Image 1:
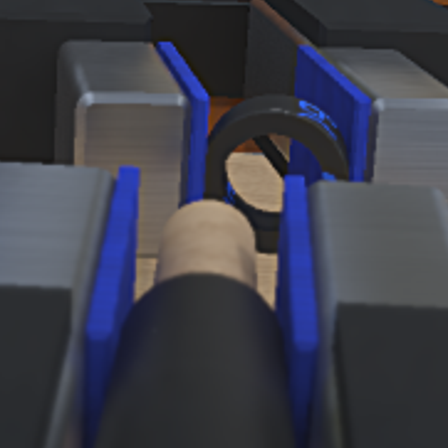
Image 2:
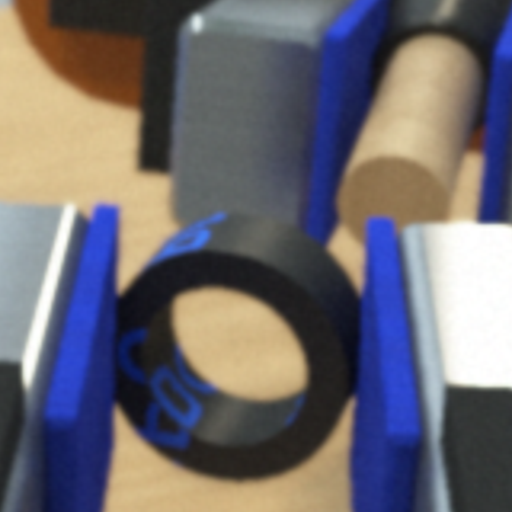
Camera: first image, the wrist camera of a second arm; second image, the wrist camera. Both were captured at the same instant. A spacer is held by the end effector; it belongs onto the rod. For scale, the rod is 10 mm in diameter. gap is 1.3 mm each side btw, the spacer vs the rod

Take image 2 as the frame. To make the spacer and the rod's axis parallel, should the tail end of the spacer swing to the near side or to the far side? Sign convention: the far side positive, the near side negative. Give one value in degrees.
+3
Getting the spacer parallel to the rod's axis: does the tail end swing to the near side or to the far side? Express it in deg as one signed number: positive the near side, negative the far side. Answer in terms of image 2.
-3
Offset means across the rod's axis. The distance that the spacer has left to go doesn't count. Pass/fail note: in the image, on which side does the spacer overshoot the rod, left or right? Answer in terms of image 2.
Left
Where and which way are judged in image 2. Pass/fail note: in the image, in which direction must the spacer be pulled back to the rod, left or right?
Right
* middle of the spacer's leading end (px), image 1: (272, 183)
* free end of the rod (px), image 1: (207, 246)
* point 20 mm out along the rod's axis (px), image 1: (210, 197)
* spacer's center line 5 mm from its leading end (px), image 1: (274, 171)
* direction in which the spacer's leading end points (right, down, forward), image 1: [-0.04, 0.27, -0.96]
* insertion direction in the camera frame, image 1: [0.04, 0.21, -0.98]
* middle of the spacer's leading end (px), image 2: (251, 325)
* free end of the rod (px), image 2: (393, 206)
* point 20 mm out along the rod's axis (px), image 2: (357, 313)
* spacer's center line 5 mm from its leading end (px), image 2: (233, 353)
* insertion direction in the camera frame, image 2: [0.18, -0.40, 0.90]
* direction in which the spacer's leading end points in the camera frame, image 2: [0.24, -0.33, 0.91]
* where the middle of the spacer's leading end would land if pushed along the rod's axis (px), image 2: (311, 188)
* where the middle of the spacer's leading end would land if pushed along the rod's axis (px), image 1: (278, 243)
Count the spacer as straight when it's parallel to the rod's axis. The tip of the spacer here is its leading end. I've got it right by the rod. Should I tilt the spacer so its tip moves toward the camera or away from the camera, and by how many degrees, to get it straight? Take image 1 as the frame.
Tip toward the camera, 4°
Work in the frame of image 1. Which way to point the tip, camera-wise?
Toward the camera.
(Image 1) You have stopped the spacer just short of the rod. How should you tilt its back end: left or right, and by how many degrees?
Left, 5°
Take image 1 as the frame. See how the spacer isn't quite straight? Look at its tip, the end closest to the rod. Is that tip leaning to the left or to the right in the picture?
Left
